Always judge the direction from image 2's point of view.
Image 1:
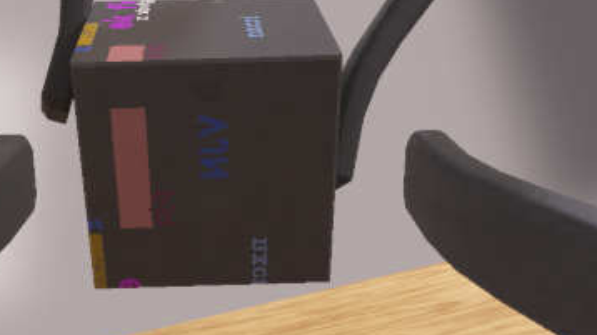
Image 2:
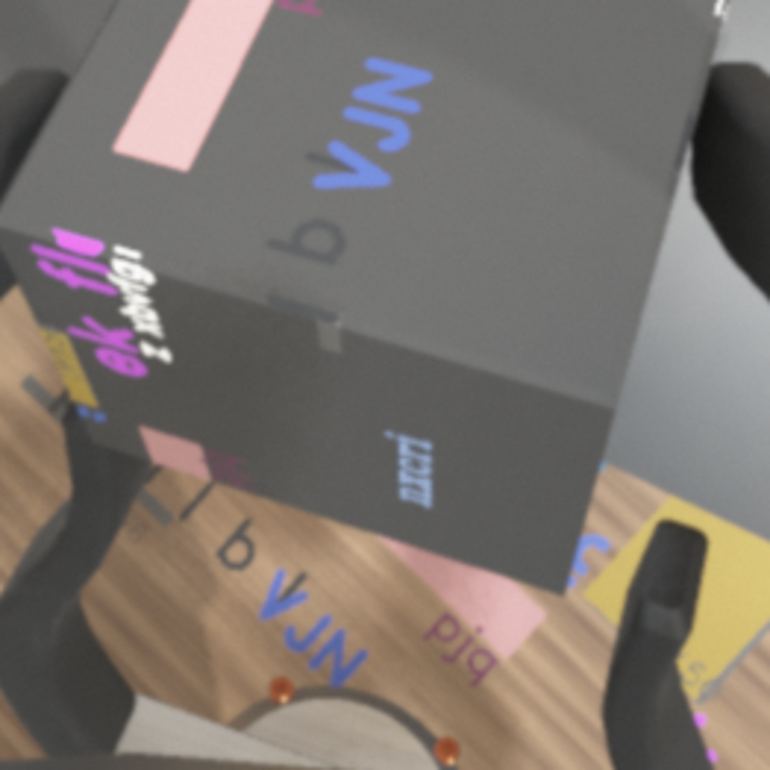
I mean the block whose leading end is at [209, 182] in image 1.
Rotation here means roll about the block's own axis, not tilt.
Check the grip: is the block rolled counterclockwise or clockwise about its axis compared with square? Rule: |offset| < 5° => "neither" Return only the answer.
clockwise

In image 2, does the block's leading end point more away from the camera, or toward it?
away

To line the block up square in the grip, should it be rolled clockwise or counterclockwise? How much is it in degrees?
counterclockwise, 18°

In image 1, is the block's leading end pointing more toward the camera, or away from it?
toward
